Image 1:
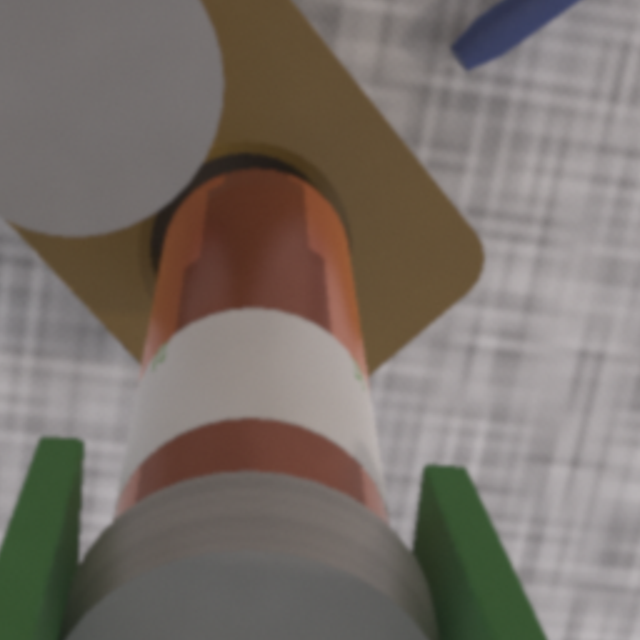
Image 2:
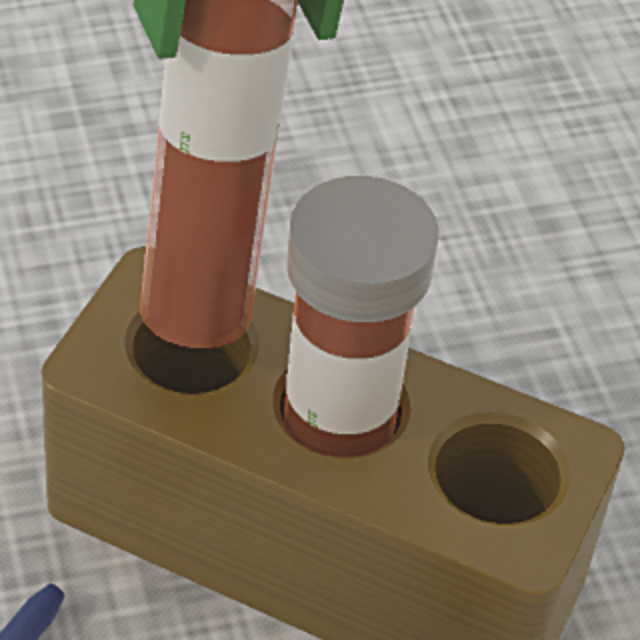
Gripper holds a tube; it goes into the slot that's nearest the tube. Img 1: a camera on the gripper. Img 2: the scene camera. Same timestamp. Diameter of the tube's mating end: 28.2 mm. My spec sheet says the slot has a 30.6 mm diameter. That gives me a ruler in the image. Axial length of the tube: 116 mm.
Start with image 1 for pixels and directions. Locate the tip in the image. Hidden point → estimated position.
x=255, y=257
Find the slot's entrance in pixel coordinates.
x=245, y=250
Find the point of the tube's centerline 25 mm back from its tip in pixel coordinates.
x=254, y=318
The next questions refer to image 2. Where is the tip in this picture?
x=195, y=315
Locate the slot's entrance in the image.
x=191, y=342
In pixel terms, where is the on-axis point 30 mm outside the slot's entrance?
x=195, y=264
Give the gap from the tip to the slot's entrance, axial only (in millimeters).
12.2
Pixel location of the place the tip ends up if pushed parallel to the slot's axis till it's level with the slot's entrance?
x=193, y=346
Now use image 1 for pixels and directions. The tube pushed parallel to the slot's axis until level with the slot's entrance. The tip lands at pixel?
x=246, y=241
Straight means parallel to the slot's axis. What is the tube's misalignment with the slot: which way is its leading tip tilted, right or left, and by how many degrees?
Right, 8 degrees
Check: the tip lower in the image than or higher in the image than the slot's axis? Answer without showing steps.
higher
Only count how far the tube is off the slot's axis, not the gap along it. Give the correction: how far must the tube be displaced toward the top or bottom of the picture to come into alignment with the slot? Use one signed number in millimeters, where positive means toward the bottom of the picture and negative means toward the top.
+1.4 mm
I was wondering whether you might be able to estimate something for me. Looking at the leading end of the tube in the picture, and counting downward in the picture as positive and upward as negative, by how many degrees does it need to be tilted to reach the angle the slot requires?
+8°
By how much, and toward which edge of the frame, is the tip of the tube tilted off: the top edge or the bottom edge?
8° toward the top edge
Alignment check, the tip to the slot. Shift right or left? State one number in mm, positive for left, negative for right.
0.1
